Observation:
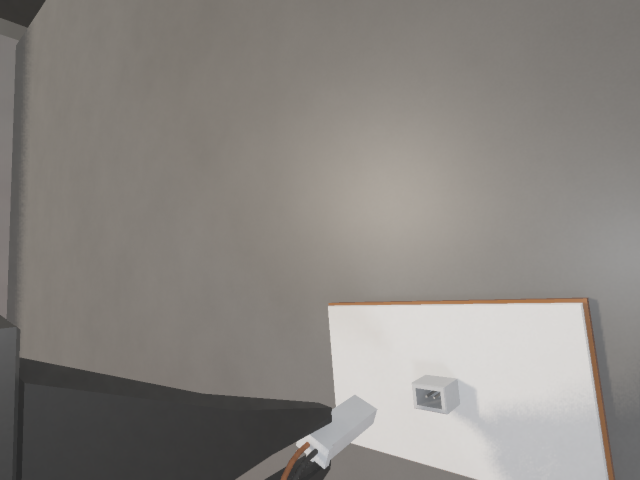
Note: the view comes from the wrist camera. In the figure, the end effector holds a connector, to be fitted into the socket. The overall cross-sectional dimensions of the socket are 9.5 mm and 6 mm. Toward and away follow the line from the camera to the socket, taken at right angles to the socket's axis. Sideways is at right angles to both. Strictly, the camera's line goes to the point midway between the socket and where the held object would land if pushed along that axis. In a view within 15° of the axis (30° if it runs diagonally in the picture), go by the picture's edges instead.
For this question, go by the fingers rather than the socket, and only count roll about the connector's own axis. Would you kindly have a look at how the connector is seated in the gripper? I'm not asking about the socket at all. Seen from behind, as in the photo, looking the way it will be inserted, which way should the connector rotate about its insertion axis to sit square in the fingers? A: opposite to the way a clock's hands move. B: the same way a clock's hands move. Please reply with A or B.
A

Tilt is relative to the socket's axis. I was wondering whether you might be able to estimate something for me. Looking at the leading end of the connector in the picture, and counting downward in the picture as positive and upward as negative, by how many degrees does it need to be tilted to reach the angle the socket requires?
+4°

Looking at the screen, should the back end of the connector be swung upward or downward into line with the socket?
upward

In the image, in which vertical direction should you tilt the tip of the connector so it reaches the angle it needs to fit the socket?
Down

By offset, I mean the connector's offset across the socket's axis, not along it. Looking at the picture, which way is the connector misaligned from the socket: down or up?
Up

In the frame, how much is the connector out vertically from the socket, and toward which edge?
7.8 mm, toward the top edge

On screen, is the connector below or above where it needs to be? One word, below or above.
above

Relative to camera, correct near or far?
Near

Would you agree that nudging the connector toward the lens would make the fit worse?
No

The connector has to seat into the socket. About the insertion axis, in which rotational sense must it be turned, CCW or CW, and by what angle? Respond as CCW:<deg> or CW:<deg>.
CCW:24

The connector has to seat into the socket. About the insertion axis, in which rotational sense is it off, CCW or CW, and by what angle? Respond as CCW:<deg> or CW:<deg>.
CW:24
